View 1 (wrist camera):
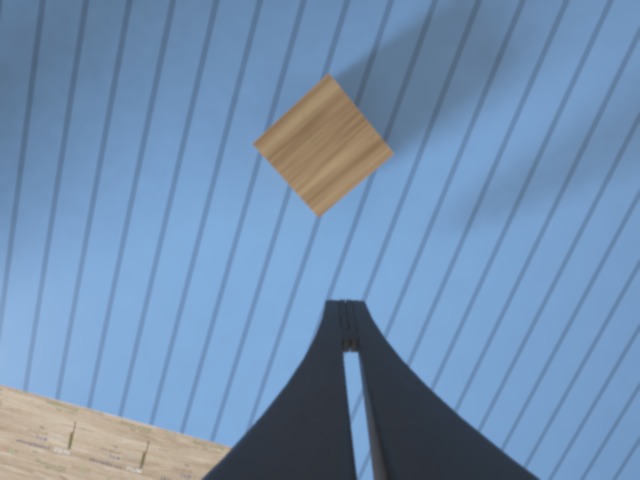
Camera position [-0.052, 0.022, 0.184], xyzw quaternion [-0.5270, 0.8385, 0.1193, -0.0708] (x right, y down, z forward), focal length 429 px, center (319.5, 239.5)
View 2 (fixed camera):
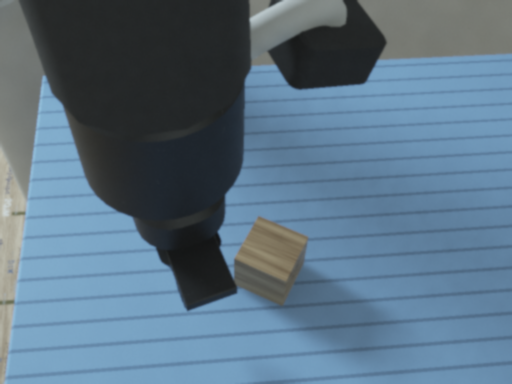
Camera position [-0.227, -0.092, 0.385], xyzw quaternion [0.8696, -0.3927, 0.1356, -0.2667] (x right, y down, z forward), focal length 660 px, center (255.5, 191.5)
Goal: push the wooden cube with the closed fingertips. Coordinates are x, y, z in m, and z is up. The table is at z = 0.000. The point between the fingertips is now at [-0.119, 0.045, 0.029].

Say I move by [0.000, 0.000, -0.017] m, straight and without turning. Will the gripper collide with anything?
No

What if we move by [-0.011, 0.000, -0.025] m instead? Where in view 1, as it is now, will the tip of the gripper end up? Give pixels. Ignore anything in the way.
[352, 301]

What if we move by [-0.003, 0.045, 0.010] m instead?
[243, 368]
